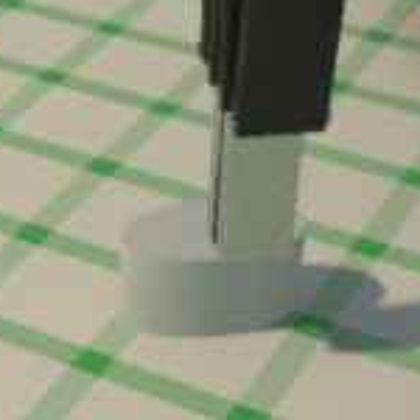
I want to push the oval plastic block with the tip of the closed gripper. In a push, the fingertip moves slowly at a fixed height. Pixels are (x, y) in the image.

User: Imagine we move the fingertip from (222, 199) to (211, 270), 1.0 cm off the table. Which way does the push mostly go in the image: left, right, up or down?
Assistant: down

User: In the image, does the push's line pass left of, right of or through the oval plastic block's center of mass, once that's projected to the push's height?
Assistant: Through it

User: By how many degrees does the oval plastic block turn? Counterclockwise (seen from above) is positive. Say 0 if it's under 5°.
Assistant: 0
